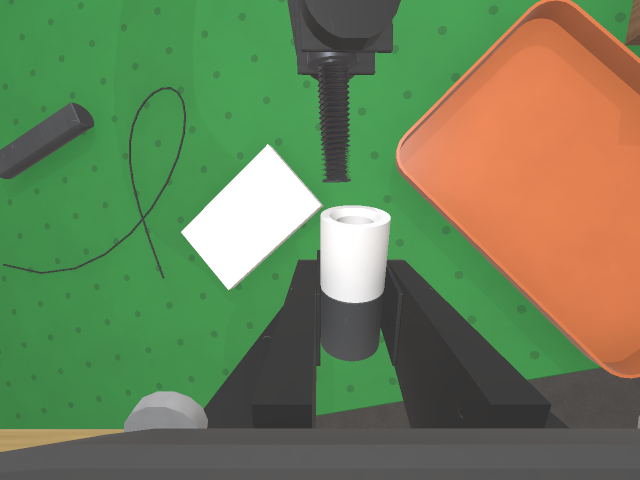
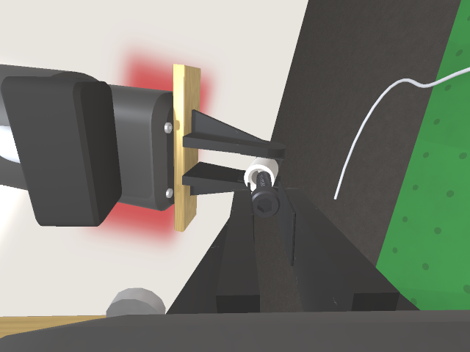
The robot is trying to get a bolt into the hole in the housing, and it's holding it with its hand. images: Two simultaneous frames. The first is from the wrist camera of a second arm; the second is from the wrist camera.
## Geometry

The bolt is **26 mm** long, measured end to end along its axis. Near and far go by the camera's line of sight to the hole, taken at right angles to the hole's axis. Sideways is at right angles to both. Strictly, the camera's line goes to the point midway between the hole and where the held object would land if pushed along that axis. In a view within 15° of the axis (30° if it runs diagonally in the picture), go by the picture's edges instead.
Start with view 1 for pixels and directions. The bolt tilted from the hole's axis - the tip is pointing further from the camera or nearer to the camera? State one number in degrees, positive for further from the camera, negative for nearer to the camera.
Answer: -10
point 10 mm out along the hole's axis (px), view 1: (357,164)
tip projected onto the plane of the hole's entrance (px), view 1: (335,211)
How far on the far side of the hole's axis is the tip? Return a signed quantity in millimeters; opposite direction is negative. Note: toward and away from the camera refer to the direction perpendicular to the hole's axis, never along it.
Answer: 2
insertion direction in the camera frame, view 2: [0.28, -0.34, 0.90]
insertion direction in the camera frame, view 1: [0.00, 0.92, 0.39]
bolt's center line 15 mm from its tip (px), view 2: (264,191)
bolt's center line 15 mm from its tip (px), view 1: (333,100)
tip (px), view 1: (336,181)
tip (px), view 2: (263,177)
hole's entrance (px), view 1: (355,215)
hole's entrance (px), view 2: (258,179)
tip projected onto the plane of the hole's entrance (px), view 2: (266,172)
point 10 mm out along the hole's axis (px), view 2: (254,187)
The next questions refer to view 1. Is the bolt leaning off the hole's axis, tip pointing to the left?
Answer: no
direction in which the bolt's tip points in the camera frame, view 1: [0.04, 0.98, 0.22]
